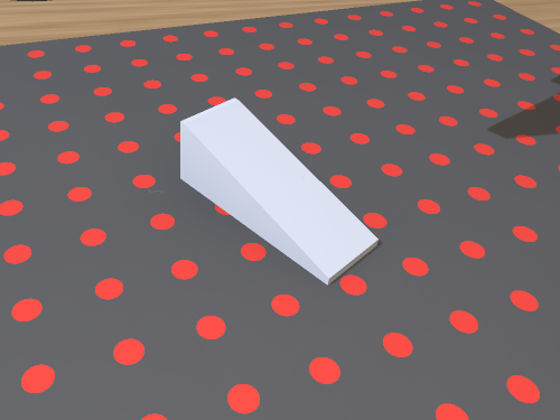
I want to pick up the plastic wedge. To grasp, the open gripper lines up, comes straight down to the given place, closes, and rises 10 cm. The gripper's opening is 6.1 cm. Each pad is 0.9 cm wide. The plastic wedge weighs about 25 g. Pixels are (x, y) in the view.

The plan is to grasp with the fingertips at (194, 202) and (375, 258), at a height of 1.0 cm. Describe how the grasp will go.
It slips out as the fingers close.
